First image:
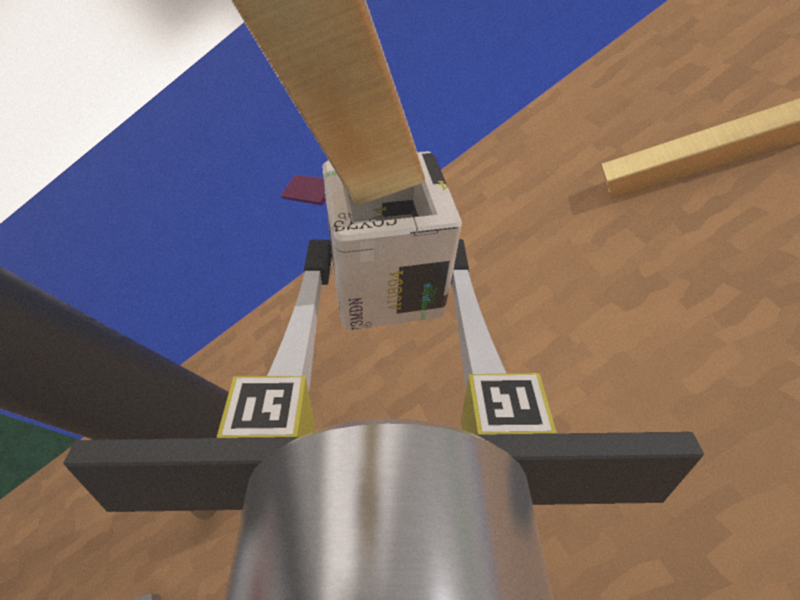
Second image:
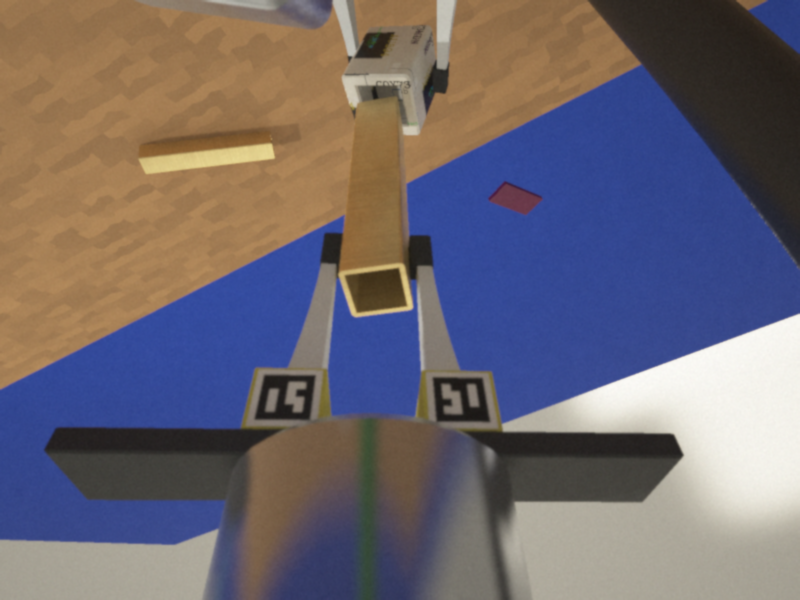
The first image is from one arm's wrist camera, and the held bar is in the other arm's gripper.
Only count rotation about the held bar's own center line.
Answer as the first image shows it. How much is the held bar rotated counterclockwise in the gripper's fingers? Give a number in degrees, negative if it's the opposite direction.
12
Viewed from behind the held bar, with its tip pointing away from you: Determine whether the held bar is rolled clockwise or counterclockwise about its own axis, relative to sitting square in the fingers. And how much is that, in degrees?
12° counterclockwise
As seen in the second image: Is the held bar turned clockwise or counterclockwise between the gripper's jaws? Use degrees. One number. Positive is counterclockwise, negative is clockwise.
12
